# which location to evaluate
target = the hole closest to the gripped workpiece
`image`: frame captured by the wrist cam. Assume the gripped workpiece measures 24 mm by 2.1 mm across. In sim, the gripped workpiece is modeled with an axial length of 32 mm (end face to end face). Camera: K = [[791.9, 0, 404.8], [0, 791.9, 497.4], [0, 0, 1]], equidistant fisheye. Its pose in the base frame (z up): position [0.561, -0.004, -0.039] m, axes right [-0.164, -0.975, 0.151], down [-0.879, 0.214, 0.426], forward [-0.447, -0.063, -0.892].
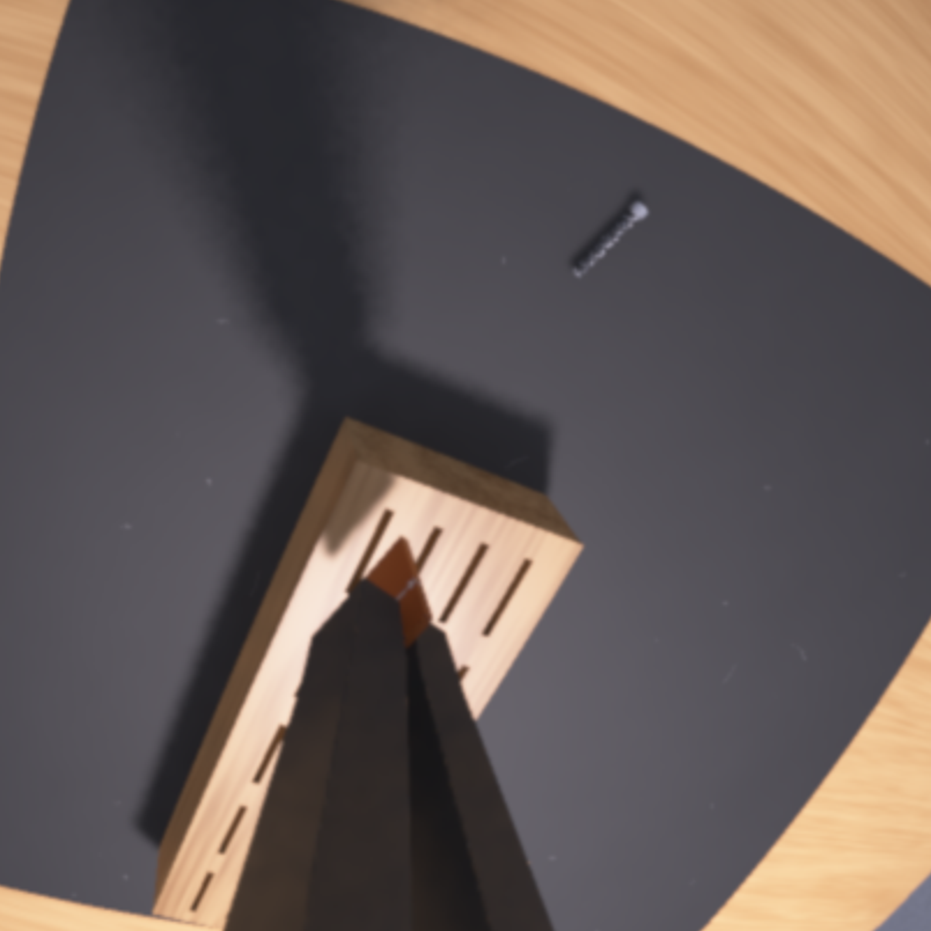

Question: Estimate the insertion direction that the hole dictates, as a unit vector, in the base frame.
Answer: [0.00, 0.00, -1.00]

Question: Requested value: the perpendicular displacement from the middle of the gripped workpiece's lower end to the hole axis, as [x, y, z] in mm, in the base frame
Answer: [-0.5, -0.7, 0.0]

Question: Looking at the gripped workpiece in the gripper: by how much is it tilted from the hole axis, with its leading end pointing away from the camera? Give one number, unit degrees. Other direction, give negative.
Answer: 0

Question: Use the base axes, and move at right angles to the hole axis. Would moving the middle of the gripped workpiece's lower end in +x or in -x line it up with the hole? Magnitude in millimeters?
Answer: -x, 0.5 mm

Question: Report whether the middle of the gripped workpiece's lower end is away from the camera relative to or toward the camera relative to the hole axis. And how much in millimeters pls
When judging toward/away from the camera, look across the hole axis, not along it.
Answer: toward, 0.5 mm

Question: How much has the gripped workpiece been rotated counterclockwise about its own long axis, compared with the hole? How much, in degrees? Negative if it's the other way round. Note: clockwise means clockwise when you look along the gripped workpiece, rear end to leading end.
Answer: -14

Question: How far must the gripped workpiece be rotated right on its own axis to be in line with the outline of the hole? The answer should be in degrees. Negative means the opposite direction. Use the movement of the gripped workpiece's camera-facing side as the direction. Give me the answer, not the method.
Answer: -14

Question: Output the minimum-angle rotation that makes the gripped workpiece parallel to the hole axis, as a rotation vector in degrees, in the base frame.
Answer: [0, 0, 0]
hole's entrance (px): (369, 553)
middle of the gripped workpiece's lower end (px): (370, 575)
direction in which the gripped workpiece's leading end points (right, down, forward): [-0.15, -0.43, 0.89]
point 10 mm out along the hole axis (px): (373, 574)
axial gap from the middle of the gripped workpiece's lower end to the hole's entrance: 10.7 mm
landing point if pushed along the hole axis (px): (365, 552)
